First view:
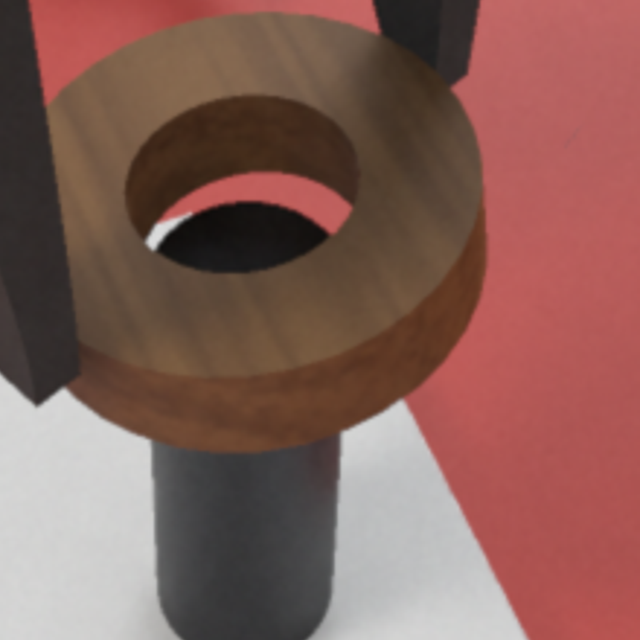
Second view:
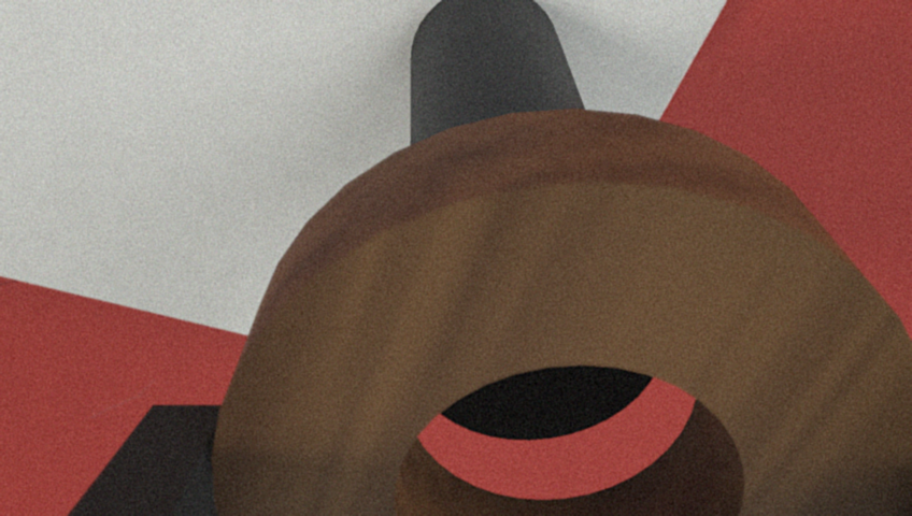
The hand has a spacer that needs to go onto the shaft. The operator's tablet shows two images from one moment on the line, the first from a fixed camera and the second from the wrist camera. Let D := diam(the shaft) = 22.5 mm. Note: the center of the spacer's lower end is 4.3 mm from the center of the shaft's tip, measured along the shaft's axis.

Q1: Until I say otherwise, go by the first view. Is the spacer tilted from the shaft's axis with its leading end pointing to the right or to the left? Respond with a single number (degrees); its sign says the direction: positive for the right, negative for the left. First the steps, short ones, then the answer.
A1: Leading end at [255, 259]
10 mm back along its center line: [244, 197]
If it were straight, that would be at [255, 201]
The difference has a component of 10.8 px to the left
At about 9.61 px/mm, that's 10.8 / 9.61 = 1.1 mm
Its back end leans asin(1.1 / 10) = 6° that way, so its leading end points to the right
Answer: +6
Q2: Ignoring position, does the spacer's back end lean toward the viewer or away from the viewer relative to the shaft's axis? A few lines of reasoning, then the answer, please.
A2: Leading end at [255, 259]
10 mm back along its center line: [244, 197]
If it were straight, that would be at [255, 201]
The difference has a component of 4.6 px away from the viewer
At about 7.65 px/mm, that's 4.6 / 7.65 = 0.6 mm
Its back end leans asin(0.6 / 10) = 3° that way, so its leading end points toward the viewer
Answer: Away
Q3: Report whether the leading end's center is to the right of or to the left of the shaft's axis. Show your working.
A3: Leading end at [255, 259], shaft at [247, 283]
Gap along the axis ≈ 4.3 mm
Pushed straight on, it lands at [254, 282]
Its miss has a component of 6.9 px to the right
Scale that way ≈ 9.24 px/mm
Offset = 6.9 / 9.24 = 0.7 mm
Answer: Right
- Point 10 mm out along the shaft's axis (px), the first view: [248, 227]
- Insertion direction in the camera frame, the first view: [-0.04, 0.70, 0.71]
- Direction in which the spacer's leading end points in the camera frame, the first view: [0.07, 0.74, 0.67]
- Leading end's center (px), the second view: [550, 392]
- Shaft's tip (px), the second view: [537, 353]
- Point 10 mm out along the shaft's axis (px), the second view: [553, 441]
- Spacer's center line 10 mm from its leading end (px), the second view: [564, 478]
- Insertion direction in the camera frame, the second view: [-0.04, -0.59, 0.81]
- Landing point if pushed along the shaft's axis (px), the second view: [543, 357]
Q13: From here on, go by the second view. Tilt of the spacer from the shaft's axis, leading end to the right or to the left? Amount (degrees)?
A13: Right, 1°
